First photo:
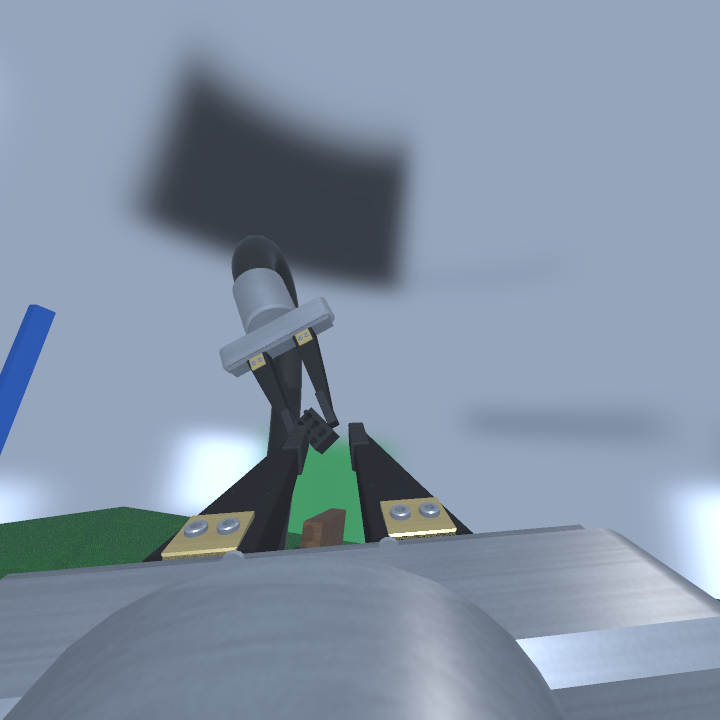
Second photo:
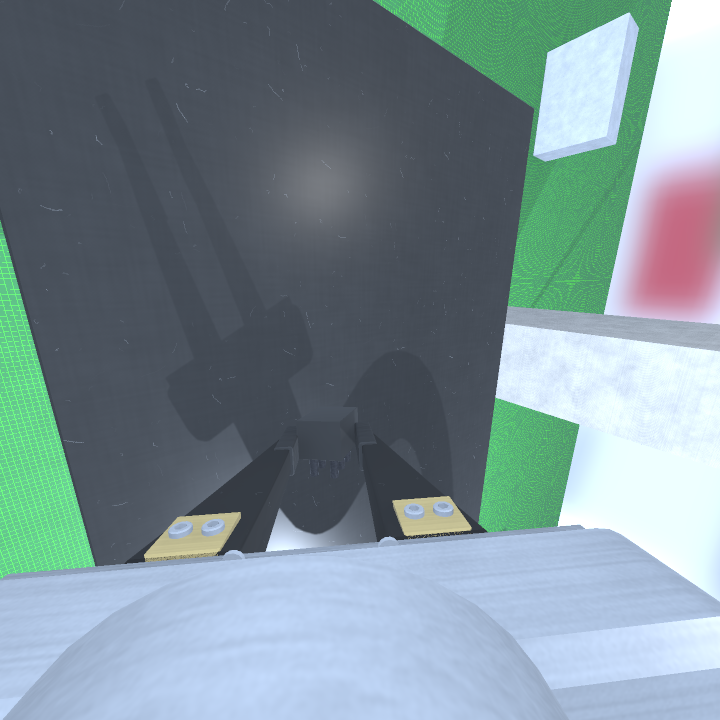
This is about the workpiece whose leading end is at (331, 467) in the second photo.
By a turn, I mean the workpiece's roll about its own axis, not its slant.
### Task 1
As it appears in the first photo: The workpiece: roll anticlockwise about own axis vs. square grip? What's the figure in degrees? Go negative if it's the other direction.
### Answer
18
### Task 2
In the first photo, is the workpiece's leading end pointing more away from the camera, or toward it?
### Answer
toward
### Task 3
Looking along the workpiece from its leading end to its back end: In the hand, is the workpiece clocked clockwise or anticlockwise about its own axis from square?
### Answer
anticlockwise
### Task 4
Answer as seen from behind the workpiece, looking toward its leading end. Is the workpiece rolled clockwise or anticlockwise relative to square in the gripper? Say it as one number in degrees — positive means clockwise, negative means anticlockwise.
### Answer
18
